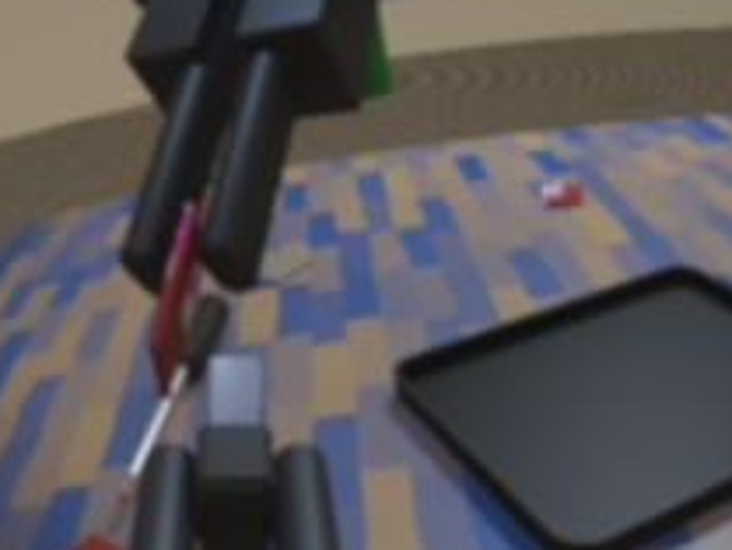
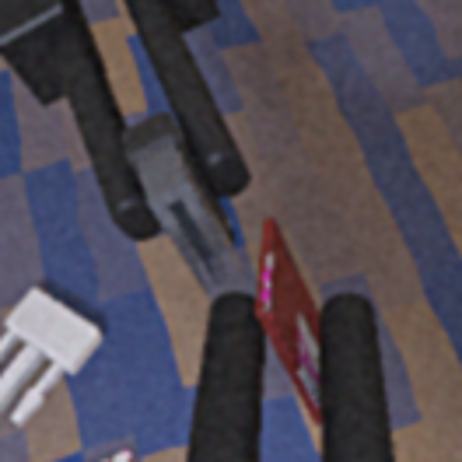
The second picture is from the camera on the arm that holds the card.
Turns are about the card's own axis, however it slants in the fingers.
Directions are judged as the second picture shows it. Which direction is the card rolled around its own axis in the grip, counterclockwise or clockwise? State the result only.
Counterclockwise
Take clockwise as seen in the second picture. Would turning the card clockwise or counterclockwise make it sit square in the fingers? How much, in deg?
Clockwise, 23.2°
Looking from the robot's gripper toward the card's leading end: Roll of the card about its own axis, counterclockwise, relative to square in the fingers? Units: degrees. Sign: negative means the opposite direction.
23.2
